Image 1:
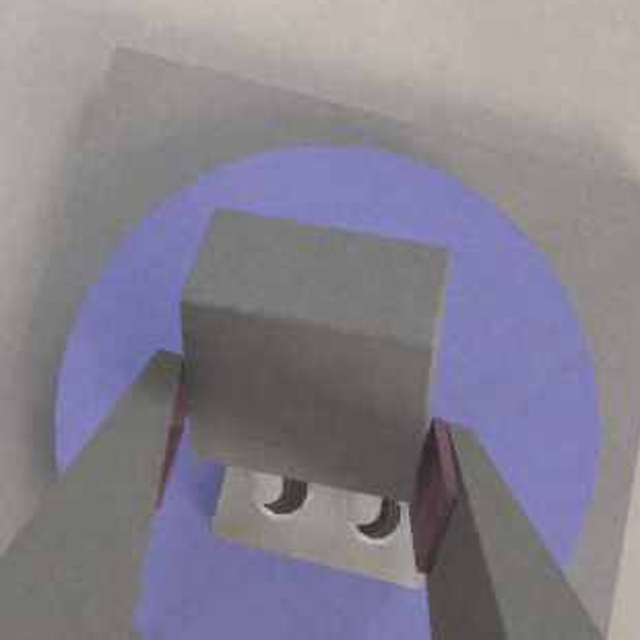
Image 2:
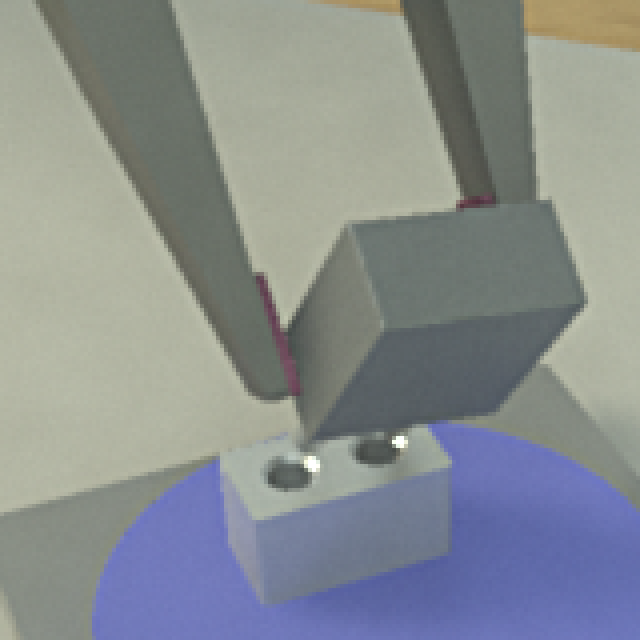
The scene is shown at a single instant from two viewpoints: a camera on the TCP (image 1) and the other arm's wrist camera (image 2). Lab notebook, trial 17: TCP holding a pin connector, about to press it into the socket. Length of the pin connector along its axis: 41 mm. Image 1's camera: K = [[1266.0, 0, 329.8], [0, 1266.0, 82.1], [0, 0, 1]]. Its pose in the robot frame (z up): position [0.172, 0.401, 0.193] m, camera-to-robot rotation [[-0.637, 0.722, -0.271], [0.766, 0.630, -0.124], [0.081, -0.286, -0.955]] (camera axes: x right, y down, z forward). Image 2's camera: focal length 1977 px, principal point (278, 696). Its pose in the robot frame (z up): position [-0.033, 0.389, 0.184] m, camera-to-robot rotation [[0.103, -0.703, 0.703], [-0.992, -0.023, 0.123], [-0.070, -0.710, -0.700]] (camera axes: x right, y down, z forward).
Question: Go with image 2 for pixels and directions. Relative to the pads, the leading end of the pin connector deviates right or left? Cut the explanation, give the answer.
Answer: left
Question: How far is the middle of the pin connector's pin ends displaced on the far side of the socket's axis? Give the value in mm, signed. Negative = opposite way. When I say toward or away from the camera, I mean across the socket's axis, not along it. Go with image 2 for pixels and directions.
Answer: +1
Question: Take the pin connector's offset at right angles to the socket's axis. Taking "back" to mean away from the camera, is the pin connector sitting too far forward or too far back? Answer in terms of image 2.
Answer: too far back
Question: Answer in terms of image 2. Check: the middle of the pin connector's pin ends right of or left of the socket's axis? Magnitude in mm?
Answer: right, 2 mm
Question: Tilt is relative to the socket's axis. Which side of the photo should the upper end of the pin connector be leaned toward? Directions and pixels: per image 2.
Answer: The left.
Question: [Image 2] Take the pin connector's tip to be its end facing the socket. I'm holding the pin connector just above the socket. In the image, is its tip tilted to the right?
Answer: No
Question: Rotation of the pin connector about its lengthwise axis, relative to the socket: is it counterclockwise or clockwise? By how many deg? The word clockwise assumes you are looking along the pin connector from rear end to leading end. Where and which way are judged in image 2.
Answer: 0 deg
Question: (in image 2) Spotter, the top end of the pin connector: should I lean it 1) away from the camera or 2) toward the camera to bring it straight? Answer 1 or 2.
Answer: 1
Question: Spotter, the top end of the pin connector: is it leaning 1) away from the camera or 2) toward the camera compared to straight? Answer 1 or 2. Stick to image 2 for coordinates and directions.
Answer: 2
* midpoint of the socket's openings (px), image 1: (330, 501)
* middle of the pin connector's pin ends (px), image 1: (312, 497)
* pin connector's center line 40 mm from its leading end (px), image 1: (318, 280)
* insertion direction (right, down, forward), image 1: [-0.08, 0.29, 0.95]
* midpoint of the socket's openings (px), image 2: (334, 459)
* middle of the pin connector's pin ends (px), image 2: (351, 430)
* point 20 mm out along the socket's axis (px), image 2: (325, 328)
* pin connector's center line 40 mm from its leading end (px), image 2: (465, 267)
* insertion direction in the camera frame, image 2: [0.07, 0.71, 0.70]
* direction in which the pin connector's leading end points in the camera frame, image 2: [-0.28, 0.32, 0.91]
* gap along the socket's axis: 4 mm
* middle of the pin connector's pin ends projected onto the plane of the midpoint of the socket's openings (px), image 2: (352, 454)
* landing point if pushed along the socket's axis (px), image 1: (310, 496)
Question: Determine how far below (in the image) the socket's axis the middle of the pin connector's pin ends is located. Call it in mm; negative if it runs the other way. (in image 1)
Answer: -1
